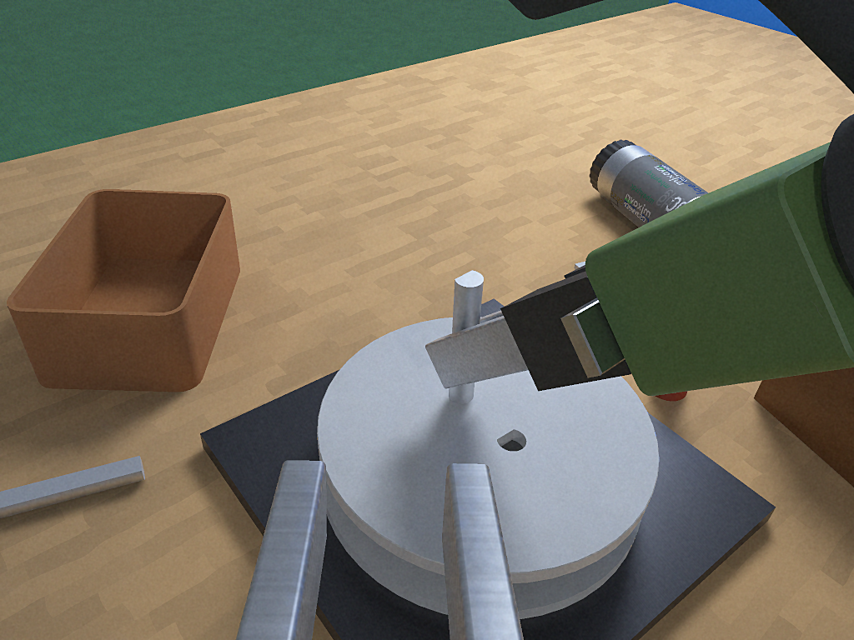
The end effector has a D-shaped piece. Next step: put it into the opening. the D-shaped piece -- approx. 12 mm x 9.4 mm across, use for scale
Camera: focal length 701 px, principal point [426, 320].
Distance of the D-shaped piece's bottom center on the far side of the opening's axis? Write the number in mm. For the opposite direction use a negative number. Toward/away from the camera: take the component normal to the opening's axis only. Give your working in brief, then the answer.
Bottom at [461, 394], opening at [511, 439]
Gap along the axis ≈ 0.3 mm
Pushed straight in, it lands at [460, 395]
Its miss has a component of 36.1 px away from the camera
Scale that way ≈ 1.57 px/mm
Offset = 36.1 / 1.57 = 23.0 mm
=> +23.0
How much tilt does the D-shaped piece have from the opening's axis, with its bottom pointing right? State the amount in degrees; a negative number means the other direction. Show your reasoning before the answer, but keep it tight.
Bottom at [461, 394]
50 mm back along its center line: [466, 313]
If it were straight, that would be at [470, 312]
The difference has a component of 3.1 px left
At about 2.33 px/mm, that's 3.1 / 2.33 = 1.3 mm
Its back end leans asin(1.3 / 50) = 1° that way, so its bottom points right
=> +1
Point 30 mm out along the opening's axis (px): [520, 391]
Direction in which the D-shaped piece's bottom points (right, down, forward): [-0.02, 0.77, 0.64]
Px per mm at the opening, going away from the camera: 1.7
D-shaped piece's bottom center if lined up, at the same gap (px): [511, 439]
